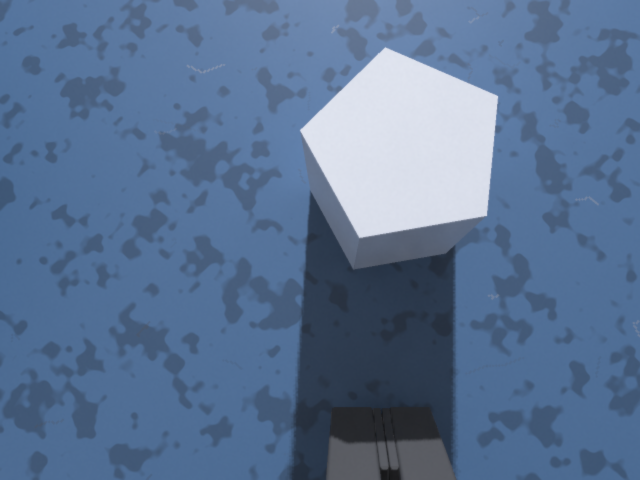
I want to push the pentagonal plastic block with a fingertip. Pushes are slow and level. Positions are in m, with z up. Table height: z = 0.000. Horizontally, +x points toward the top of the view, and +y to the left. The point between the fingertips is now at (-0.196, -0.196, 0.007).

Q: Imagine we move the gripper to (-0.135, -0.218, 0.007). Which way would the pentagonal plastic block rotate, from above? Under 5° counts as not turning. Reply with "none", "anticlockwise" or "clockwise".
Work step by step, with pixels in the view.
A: The push goes from (380, 434) to (460, 186).
In the view, it goes mostly up.
The center of mass is at (394, 176). Projected to the push's height, it's at (389, 193).
The push's line passes right of the center of mass.
Pushing up, right of the center of mass, turns it counterclockwise.
Answer: anticlockwise
